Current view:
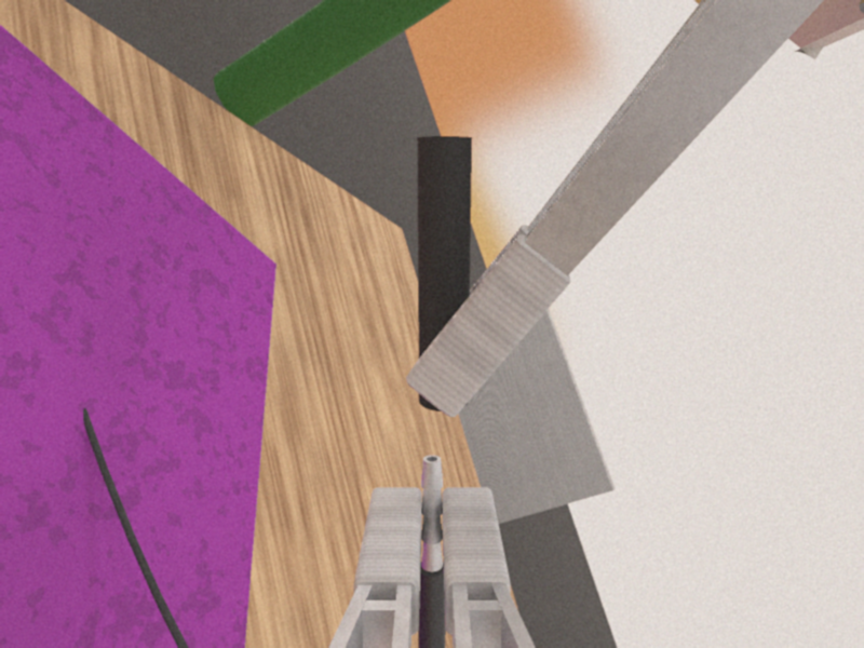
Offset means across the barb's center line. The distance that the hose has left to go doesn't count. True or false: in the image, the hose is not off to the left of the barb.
True
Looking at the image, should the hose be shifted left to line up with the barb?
Yes
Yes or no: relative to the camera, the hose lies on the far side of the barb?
Yes
